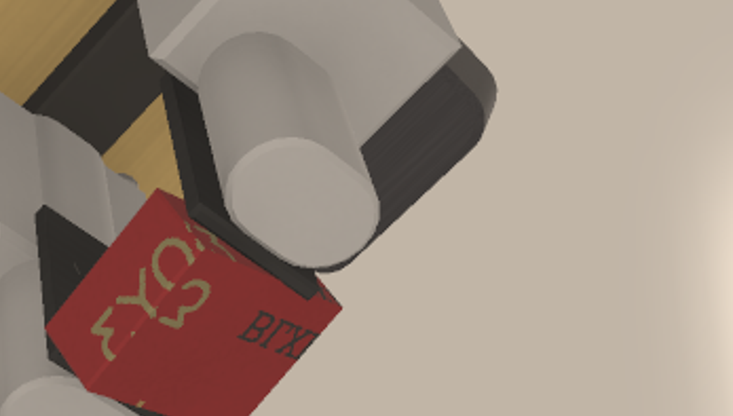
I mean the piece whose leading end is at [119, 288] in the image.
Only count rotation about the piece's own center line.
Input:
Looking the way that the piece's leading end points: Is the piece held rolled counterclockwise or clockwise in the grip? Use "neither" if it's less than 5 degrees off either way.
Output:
Clockwise
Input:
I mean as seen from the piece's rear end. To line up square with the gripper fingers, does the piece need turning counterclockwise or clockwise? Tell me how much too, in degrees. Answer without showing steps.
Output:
Counterclockwise, 7 degrees
